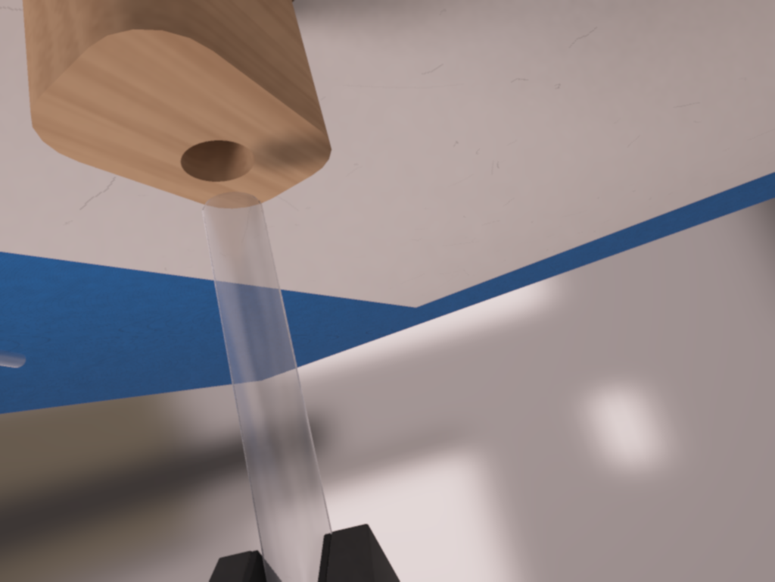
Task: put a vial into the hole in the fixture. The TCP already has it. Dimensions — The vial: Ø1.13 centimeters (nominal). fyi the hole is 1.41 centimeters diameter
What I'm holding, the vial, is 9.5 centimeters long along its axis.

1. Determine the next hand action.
It's lined up and straight, so guide it straight in.
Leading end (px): [232, 205]
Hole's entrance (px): [218, 162]
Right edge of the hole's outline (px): [254, 159]
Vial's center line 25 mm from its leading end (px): [255, 326]
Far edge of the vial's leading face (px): [234, 217]
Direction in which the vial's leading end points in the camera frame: [-0.26, -0.94, 0.24]
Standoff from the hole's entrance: 10.2 mm
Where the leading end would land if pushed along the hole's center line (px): [223, 161]
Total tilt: 0.1 degrees
